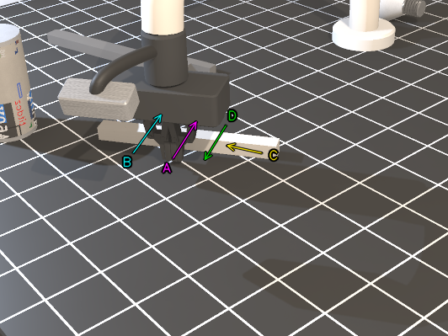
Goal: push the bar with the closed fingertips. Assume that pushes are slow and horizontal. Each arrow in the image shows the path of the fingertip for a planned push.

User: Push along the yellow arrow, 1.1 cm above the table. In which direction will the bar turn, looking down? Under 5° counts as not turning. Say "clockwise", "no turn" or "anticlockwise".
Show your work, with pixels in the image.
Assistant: The push goes from [261, 153] to [227, 145].
In the image, it goes mostly left.
The center of mass is at [186, 139].
The push's line passes through the center of mass.
Pushing left, through the center of mass, slides it with almost no turn.
Answer: no turn
